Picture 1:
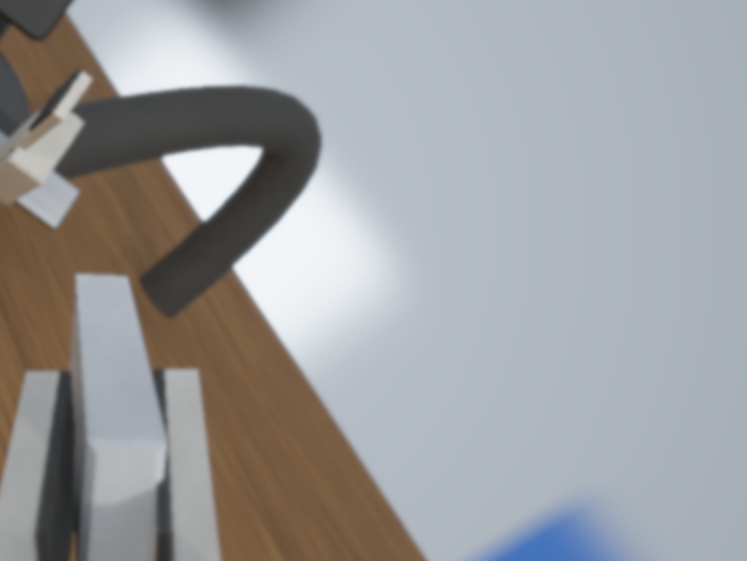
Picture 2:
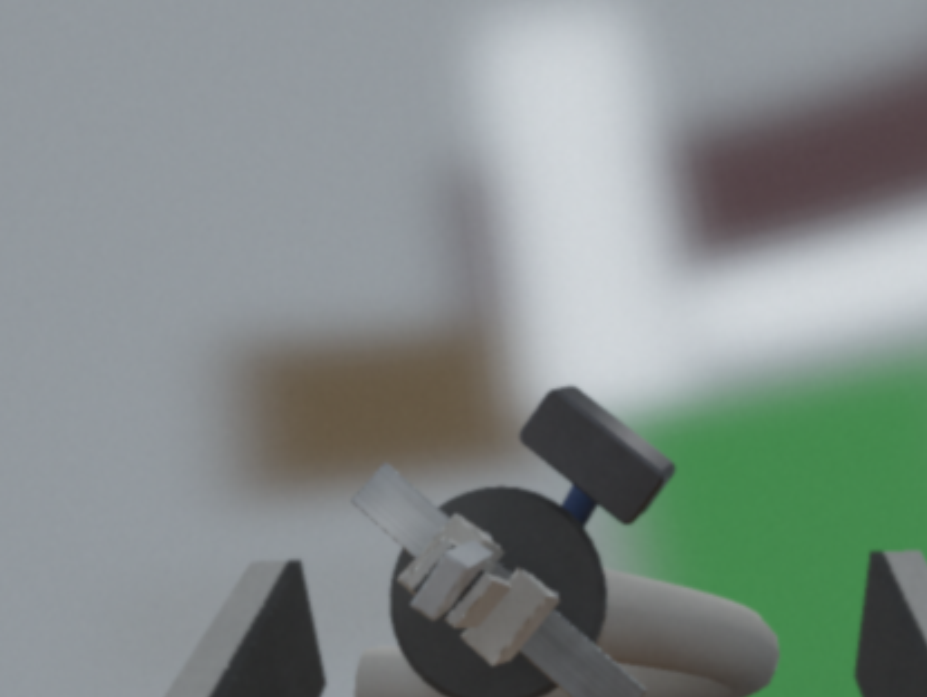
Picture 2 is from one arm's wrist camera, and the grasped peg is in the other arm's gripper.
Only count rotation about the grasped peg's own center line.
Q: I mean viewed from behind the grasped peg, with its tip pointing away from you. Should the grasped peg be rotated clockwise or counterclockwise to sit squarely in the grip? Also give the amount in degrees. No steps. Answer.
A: Counterclockwise, 6.0°

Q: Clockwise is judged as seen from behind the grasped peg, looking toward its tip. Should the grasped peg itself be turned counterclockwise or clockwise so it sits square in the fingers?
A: Counterclockwise

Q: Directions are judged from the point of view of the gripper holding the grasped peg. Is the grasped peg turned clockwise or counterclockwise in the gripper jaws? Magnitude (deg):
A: Clockwise, 6.0°

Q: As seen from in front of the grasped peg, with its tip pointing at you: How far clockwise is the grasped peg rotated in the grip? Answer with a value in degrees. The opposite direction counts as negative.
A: -6.0
